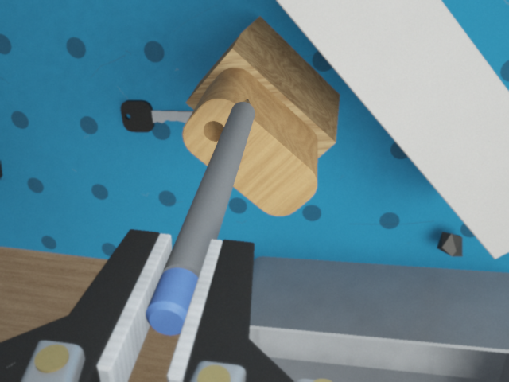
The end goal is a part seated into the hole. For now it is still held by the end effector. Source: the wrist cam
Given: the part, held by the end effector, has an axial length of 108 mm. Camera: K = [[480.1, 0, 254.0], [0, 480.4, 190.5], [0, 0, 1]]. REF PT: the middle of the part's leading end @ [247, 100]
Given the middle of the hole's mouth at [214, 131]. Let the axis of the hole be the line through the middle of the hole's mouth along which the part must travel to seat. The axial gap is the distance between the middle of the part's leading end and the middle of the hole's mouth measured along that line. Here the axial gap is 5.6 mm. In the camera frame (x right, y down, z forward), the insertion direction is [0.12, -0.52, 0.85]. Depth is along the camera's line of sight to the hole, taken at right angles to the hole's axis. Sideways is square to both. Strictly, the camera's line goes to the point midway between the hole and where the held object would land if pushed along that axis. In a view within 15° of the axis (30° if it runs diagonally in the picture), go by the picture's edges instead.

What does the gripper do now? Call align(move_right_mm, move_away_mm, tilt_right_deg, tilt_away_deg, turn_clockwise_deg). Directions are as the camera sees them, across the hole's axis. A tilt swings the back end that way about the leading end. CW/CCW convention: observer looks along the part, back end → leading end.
align(-7.1, 19.8, 0, 0, 0)
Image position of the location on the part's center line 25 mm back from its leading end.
[237, 128]
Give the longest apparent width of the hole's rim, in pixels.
22
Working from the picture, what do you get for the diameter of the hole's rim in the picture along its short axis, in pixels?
20
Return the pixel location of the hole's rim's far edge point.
[210, 140]
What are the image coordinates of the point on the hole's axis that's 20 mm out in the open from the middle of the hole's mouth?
[203, 154]
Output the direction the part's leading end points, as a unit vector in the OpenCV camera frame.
[0.12, -0.52, 0.85]
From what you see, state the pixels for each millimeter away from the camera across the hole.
2.3
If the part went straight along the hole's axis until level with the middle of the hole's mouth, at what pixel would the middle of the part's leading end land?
[249, 95]
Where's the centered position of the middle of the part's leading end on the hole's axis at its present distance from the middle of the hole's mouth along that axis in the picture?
[211, 137]
